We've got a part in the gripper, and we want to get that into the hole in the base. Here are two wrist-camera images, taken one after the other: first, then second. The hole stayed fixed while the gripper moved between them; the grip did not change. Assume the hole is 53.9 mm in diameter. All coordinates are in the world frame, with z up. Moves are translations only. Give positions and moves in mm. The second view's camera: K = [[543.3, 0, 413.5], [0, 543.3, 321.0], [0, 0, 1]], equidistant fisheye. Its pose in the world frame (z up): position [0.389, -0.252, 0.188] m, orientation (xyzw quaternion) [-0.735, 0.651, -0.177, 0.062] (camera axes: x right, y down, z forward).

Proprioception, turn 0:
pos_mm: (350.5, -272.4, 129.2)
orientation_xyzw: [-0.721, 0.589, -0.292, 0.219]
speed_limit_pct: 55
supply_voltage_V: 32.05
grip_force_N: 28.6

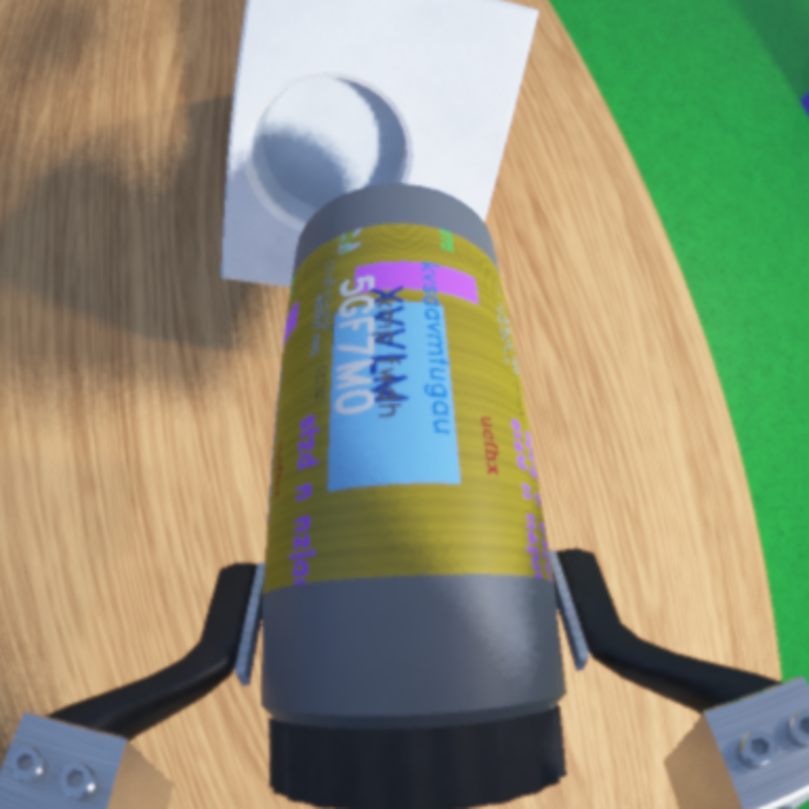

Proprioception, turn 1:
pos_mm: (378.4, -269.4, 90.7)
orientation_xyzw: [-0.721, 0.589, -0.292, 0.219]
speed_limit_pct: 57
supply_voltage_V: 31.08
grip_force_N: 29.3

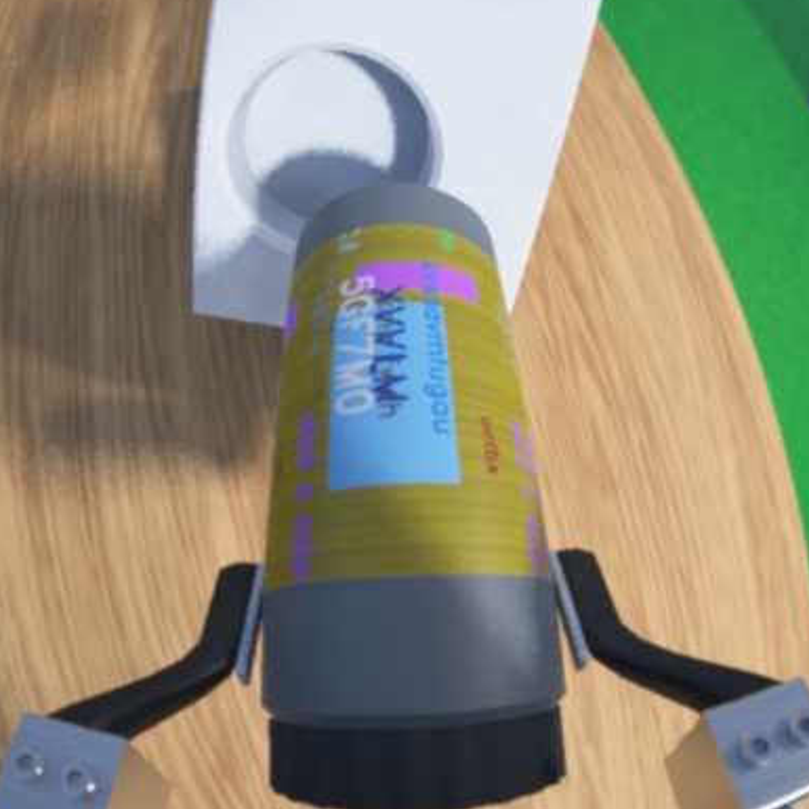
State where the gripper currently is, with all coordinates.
(378.4, -269.4, 90.7)
